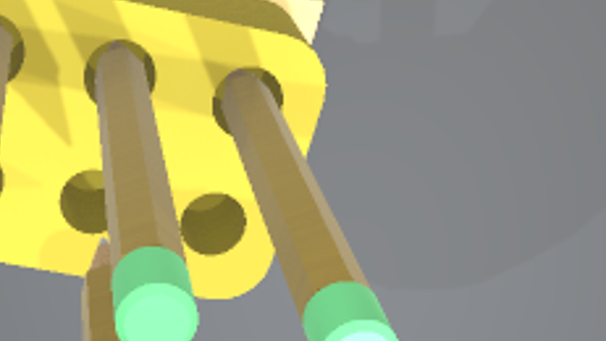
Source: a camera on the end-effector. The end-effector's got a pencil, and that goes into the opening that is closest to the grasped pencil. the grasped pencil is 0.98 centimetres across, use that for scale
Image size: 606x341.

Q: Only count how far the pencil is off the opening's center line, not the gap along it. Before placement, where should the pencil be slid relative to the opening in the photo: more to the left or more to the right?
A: It should be slid more to the left.
